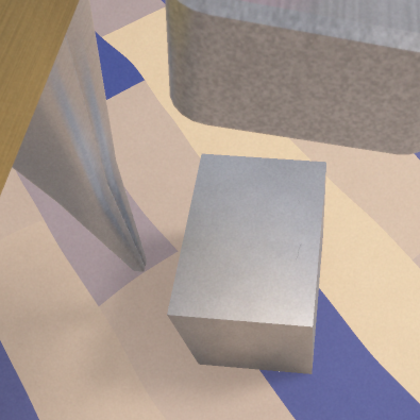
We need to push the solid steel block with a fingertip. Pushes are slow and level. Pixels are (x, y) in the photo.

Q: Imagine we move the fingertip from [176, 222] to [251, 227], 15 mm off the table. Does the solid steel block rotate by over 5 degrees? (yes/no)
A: yes
